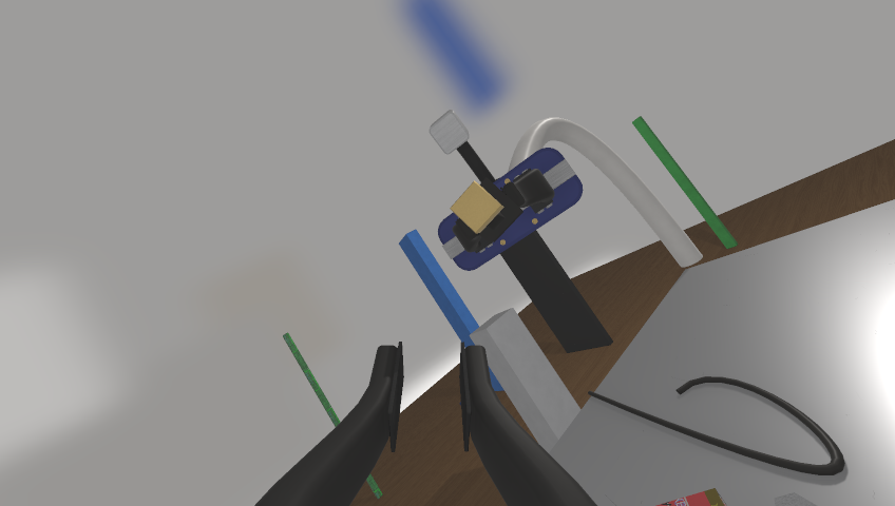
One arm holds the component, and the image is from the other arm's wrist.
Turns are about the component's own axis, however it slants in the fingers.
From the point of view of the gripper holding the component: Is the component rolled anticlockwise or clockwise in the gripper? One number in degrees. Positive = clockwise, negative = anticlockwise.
12.6

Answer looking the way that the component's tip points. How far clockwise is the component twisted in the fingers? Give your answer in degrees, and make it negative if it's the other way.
12.6
